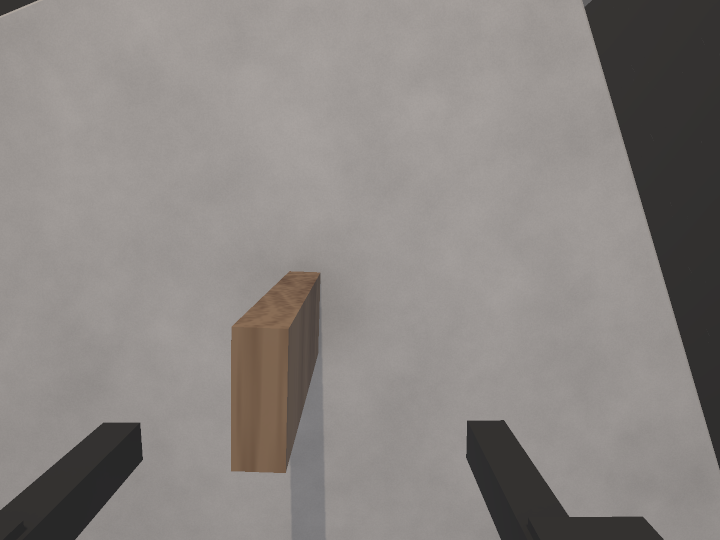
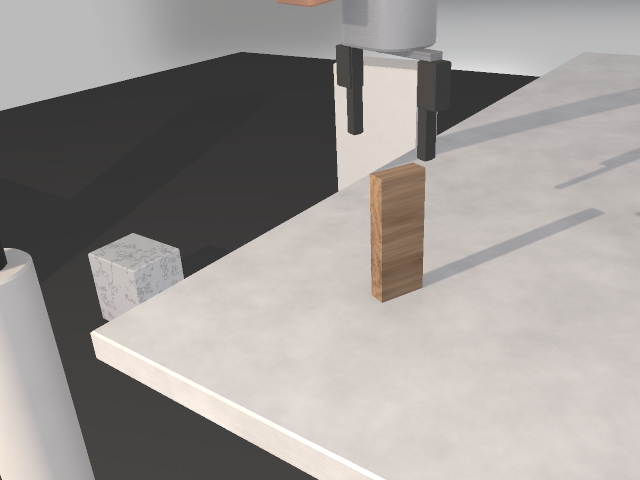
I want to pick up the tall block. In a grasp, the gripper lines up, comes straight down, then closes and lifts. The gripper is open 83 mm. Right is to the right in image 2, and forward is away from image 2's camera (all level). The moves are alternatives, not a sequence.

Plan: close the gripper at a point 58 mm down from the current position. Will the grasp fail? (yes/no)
no

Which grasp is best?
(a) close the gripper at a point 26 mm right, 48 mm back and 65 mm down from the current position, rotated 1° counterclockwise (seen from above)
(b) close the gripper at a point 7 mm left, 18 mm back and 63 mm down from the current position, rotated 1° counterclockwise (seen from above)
(b)

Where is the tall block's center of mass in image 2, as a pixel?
(397, 233)

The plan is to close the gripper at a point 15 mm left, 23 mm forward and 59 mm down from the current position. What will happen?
A finger hits the tall block on the way in.

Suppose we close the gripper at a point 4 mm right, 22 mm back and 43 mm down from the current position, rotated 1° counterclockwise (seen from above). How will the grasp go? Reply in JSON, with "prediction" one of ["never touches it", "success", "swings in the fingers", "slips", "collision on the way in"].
{"prediction": "success"}

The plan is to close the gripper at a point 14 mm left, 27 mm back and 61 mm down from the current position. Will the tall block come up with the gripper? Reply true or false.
true
